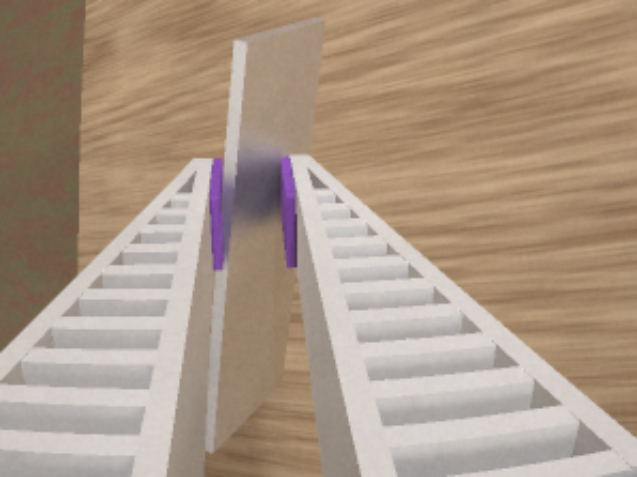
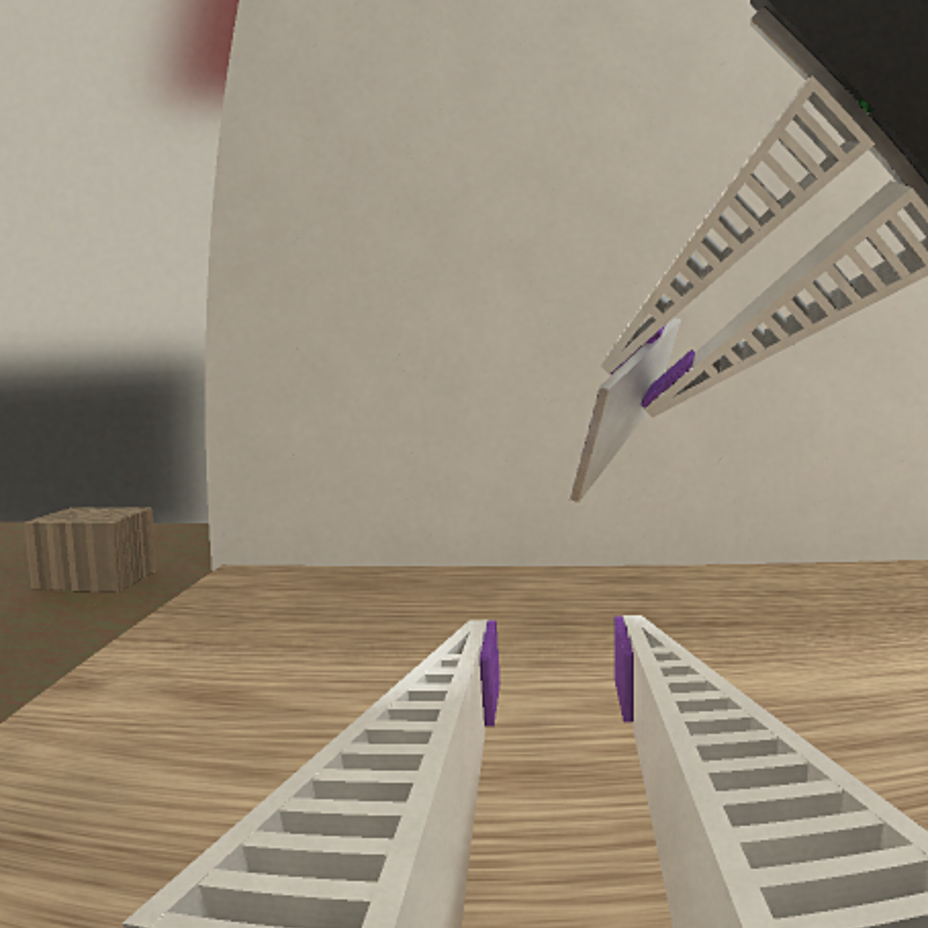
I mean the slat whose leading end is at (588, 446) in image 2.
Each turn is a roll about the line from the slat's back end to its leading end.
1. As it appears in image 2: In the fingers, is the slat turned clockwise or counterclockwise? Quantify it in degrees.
counterclockwise, 31 degrees

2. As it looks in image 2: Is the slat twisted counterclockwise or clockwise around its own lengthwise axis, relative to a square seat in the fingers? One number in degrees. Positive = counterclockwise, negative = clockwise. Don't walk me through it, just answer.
31

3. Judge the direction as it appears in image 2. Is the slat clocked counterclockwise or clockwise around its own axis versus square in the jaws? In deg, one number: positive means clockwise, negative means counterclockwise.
-31
